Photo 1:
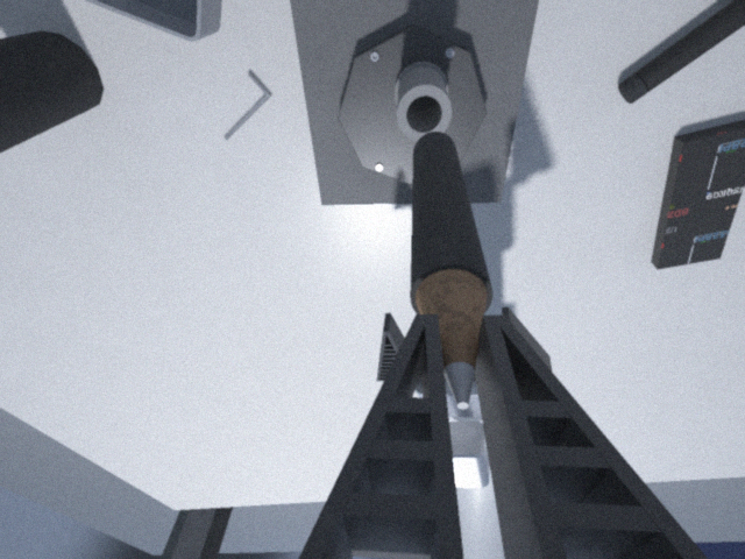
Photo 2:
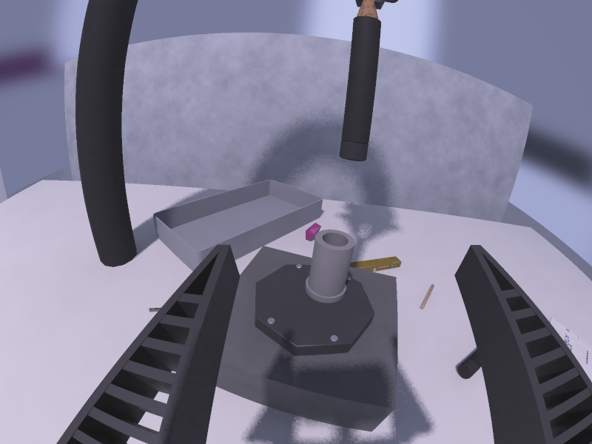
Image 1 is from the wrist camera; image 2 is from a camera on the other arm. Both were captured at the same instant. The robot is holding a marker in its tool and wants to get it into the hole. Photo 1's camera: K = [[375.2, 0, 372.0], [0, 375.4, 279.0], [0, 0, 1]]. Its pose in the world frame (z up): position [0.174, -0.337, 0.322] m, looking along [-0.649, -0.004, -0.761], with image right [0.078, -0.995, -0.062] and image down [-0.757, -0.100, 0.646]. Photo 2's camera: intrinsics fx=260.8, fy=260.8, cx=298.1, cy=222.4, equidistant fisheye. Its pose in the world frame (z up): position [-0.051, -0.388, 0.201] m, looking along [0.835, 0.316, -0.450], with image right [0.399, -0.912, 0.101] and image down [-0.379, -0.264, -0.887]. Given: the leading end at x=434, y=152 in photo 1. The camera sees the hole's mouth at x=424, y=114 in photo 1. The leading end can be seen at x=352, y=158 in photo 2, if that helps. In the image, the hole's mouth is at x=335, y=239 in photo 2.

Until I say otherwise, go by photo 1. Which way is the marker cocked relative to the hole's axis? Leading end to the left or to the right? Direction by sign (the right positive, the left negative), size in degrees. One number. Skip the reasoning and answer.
1

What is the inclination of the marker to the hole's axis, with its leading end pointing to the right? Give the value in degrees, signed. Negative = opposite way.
1

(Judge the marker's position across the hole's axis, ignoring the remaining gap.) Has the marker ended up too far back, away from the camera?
No

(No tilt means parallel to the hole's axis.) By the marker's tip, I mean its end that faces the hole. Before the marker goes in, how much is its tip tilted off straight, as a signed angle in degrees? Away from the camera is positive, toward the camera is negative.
+3°

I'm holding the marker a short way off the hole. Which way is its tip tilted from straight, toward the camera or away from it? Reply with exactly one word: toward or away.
away
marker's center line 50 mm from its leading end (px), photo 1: x=440, y=207
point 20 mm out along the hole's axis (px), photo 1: x=425, y=127
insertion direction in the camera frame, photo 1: [0.06, -0.65, 0.76]
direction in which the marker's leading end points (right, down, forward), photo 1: [0.09, -0.60, 0.79]
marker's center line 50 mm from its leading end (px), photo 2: x=361, y=82
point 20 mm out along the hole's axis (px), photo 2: x=340, y=214
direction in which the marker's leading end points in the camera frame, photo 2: [-0.09, 0.91, 0.40]
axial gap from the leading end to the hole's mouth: 59.3 mm
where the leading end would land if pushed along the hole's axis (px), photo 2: x=338, y=238
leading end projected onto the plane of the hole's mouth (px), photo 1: x=427, y=109

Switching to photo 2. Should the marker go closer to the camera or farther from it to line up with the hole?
Closer
